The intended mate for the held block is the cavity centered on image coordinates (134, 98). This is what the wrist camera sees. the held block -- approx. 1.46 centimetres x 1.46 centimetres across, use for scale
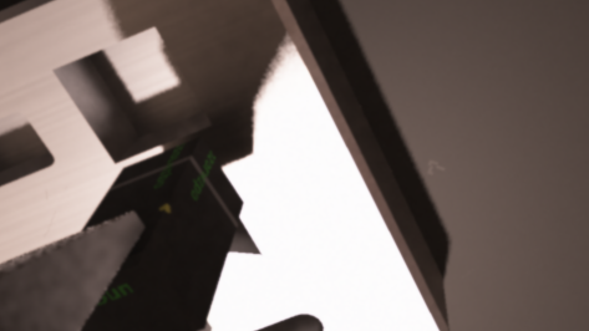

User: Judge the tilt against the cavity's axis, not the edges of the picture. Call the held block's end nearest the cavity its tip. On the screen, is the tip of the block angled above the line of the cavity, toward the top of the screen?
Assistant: Yes
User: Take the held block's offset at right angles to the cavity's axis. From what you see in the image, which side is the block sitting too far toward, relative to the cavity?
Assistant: The right
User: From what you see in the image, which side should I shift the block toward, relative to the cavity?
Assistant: The left
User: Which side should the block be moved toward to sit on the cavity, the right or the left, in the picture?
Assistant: left
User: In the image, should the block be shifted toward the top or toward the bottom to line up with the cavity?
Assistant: Toward the top
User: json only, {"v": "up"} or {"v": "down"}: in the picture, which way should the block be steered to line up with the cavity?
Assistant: {"v": "up"}
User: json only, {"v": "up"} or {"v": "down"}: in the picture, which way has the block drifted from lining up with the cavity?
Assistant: {"v": "down"}
